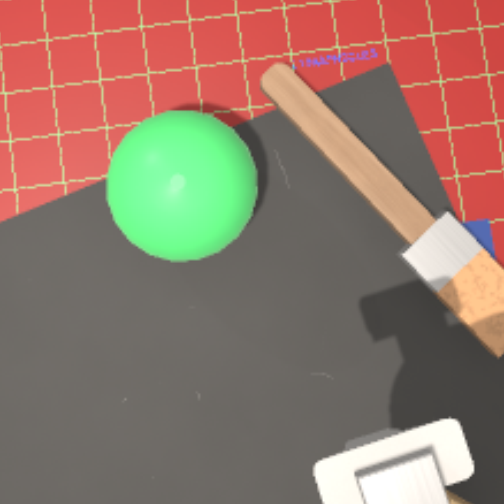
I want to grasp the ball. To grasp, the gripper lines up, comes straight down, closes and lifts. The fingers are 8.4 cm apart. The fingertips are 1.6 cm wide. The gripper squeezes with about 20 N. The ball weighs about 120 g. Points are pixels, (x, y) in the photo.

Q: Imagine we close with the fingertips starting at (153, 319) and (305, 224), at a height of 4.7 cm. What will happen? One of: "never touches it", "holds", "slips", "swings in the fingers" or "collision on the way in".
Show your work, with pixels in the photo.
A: Way in: clear.
Between the pads: nothing. They close 0.4 cm to the side of it.
Answer: never touches it
